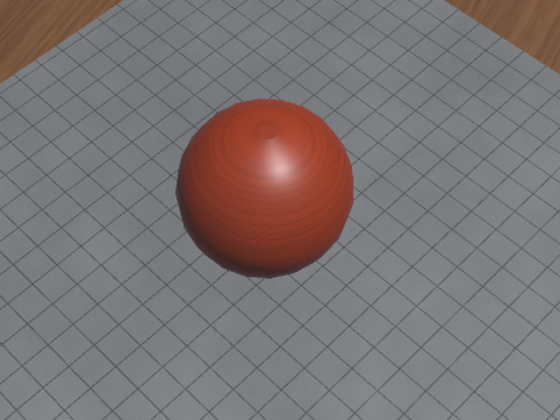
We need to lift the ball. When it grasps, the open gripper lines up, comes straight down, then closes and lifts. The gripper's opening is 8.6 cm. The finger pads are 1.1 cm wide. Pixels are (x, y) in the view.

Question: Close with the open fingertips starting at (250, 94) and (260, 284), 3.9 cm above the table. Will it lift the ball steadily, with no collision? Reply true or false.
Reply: true
